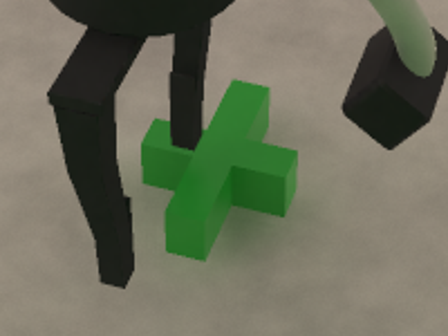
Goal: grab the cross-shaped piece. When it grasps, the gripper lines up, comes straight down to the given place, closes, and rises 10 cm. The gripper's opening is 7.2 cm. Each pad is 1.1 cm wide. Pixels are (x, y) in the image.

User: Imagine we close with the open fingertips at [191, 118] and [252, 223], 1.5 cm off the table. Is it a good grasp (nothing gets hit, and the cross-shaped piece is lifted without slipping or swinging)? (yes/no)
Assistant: yes
